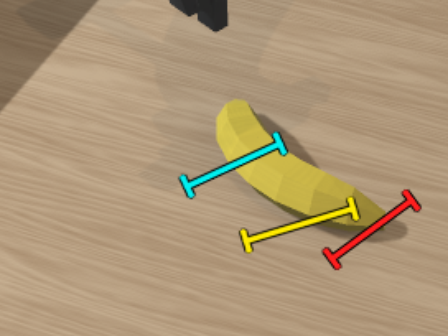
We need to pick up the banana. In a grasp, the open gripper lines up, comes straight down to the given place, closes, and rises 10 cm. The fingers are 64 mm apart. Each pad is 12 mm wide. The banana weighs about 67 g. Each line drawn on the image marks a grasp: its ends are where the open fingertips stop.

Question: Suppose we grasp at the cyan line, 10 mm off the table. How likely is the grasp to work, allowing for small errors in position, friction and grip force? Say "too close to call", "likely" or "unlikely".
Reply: likely
